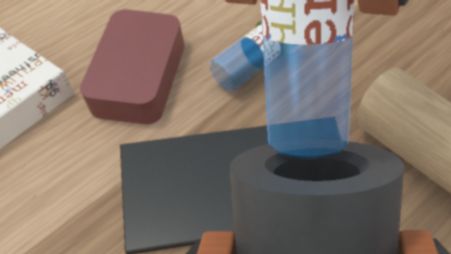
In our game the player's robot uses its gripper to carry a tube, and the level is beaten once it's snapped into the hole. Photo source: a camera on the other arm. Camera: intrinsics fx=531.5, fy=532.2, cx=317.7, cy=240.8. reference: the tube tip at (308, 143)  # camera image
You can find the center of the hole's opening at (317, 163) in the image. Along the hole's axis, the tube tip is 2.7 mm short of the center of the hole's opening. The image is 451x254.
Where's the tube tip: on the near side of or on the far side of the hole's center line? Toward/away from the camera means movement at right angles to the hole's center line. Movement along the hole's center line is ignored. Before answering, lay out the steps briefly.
Leading end at (308, 143), hole at (317, 163)
Gap along the axis ≈ 2.7 mm
Pushed straight in, it lands at (308, 155)
Its miss has a component of 7.2 px to the far side
Scale that way ≈ 1.48 px/mm
Offset = 7.2 / 1.48 = 4.9 mm
Answer: far side

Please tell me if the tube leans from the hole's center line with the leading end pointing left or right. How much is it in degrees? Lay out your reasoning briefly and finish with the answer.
Leading end at (308, 143)
20 mm back along its center line: (307, 45)
If it were straight, that would be at (307, 43)
The difference has a component of 0.2 px right
At about 5.2 px/mm, that's 0.2 / 5.2 = 0.0 mm
Its back end leans asin(0.0 / 20) = 0° that way
Answer: 0°

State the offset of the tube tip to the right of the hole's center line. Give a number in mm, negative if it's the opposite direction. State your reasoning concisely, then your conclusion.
Leading end at (308, 143), hole at (317, 163)
Gap along the axis ≈ 2.7 mm
Pushed straight in, it lands at (308, 155)
Its miss has a component of 8.4 px left
Scale that way ≈ 4.77 px/mm
Offset = 8.4 / 4.77 = 1.8 mm
Answer: -1.8

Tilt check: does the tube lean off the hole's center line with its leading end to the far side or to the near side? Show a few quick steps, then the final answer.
If it were straight, the tube would be seen about 74° from end-on
It's seen about 67° from end-on
Its back end leans 74 - 67 = 7° to the near side, so its leading end points to the far side
Answer: far side
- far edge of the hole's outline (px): (316, 150)
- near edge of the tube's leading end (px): (308, 159)
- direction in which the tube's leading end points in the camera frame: [0.00, 0.83, 0.55]
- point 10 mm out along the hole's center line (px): (317, 114)
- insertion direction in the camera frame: [0.00, 0.89, 0.45]
